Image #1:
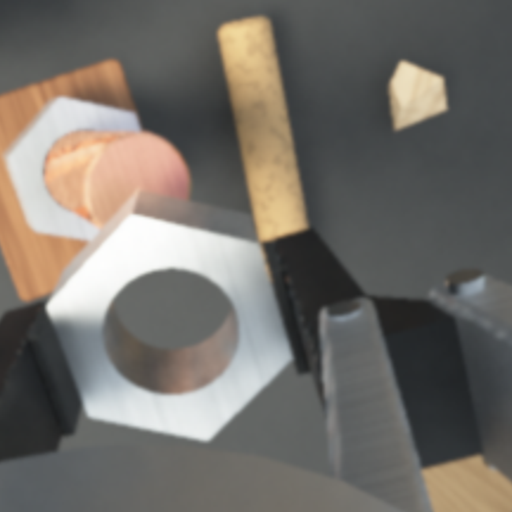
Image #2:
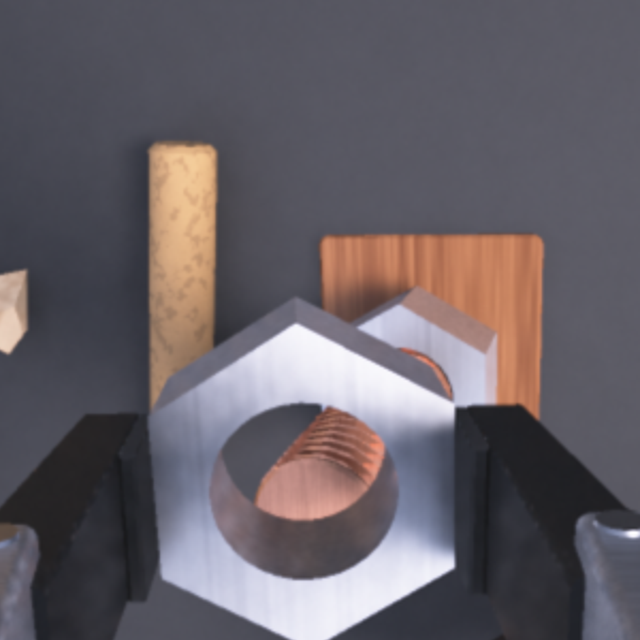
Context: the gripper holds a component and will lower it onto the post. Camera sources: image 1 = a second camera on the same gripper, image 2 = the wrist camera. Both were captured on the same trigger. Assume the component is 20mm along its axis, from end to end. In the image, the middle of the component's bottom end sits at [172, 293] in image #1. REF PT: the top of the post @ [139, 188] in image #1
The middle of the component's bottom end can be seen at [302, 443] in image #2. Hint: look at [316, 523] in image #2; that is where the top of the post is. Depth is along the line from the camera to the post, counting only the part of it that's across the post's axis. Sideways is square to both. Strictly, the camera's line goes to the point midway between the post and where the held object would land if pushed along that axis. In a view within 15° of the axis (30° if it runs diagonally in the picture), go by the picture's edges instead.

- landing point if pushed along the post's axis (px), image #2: [328, 413]
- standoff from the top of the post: 1.38 cm
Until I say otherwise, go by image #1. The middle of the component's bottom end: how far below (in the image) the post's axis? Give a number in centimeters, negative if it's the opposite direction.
1.58
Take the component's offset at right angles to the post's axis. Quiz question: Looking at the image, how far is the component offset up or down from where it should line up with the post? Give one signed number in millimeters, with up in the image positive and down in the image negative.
-15.8 mm
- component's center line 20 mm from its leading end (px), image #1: [171, 332]
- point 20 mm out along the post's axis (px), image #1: [164, 196]
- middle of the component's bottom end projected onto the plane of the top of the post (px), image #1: [155, 281]
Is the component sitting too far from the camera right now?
Yes
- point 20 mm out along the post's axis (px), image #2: [277, 581]
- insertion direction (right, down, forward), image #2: [0.33, -0.30, 0.89]
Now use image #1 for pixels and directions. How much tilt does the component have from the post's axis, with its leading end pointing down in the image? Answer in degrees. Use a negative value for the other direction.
-15.3
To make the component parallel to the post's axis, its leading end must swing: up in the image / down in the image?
down
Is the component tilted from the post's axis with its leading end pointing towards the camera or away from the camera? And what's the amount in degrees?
away, 10.6°
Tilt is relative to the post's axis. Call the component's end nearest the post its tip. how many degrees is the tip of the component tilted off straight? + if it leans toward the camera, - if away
-10.6°
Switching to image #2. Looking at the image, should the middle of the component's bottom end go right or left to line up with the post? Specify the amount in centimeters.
left, 0.18 cm
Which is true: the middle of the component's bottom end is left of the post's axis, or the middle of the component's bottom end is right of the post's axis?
right
